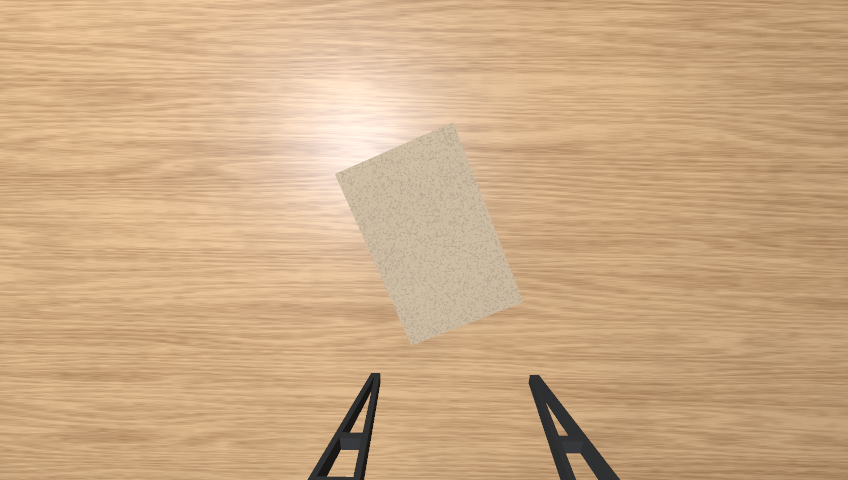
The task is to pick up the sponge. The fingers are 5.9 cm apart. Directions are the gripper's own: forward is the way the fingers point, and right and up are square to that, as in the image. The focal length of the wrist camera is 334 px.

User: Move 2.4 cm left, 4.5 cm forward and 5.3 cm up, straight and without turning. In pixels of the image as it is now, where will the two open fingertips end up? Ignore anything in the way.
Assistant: [335, 214] and [463, 214]

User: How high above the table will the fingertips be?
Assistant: 3.2 cm

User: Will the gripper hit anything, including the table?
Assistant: No

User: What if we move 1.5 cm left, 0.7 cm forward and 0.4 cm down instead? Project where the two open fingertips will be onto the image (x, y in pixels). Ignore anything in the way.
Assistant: [348, 371] and [487, 372]

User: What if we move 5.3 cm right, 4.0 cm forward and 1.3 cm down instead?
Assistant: [494, 338] and [608, 339]

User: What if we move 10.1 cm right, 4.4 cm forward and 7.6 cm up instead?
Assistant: [622, 164] and [763, 164]
